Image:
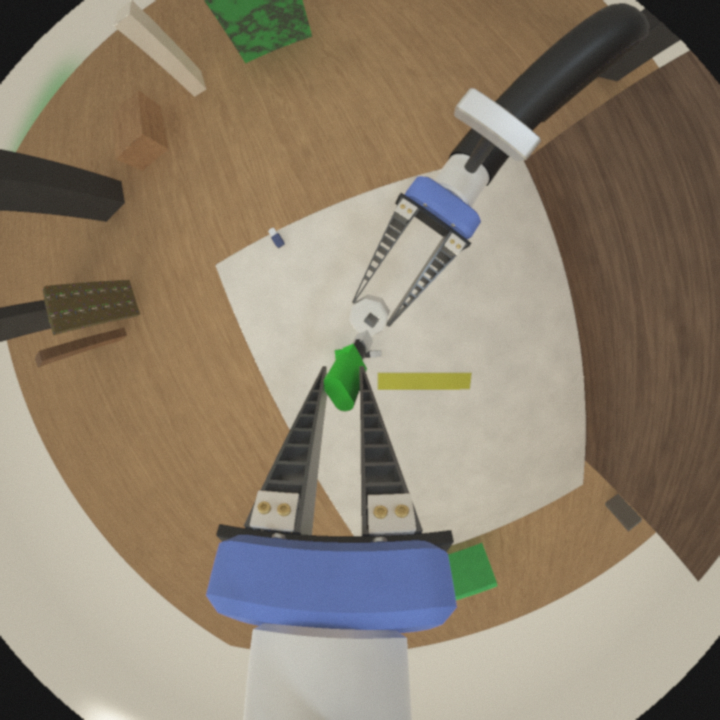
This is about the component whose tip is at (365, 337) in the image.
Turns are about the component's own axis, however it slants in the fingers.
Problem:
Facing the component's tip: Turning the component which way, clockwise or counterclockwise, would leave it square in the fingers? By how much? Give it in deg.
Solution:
Counterclockwise, 28°
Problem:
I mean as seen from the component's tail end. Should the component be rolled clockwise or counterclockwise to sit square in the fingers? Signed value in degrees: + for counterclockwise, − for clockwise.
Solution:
-28
